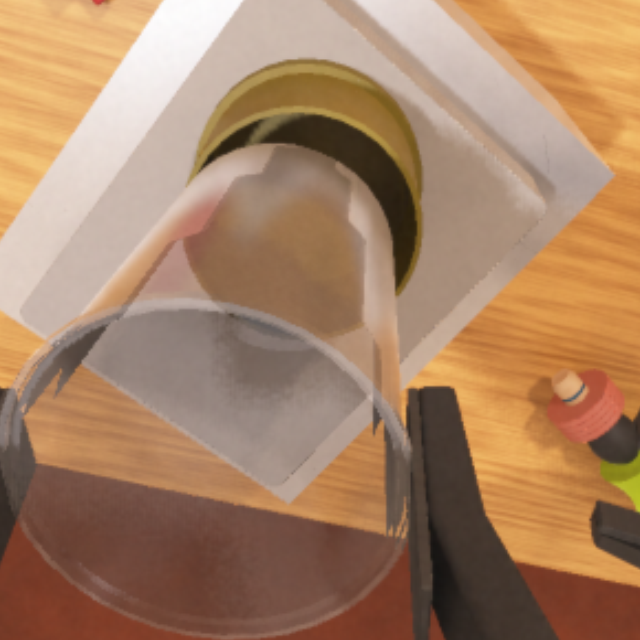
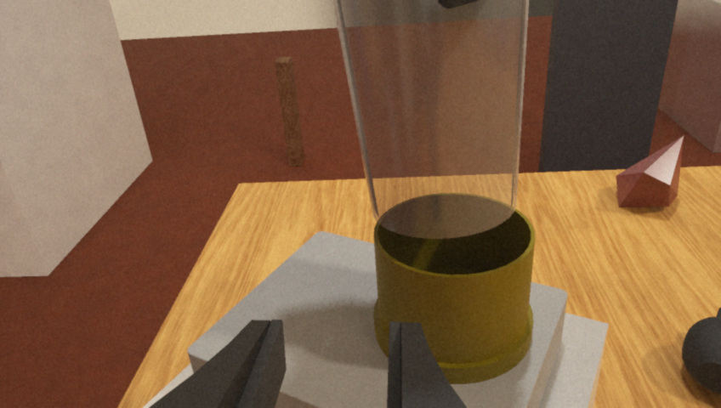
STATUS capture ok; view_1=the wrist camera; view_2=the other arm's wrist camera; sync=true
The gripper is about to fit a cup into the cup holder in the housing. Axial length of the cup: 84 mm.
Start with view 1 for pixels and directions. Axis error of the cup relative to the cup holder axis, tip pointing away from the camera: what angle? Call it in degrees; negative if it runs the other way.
-3
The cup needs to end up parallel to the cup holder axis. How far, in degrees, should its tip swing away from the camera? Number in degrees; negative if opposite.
3
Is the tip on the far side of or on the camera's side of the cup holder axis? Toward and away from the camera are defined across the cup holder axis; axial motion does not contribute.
Far side
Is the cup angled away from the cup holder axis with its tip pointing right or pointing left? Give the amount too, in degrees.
Right, 3 degrees
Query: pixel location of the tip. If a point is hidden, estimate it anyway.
(281, 254)
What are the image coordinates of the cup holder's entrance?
(301, 231)
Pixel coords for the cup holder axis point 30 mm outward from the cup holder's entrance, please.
(294, 283)
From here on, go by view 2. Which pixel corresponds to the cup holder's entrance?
(452, 229)
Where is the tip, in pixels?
(442, 203)
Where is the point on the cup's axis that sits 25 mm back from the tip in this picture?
(438, 132)
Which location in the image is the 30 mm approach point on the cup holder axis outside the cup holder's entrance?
(453, 148)
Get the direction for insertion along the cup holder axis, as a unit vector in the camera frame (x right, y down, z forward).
[0.06, 0.88, 0.48]
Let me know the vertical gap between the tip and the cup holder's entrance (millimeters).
8.7 mm
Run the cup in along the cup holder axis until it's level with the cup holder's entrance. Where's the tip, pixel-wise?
(442, 225)
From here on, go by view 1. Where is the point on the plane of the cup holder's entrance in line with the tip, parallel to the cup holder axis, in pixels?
(284, 240)
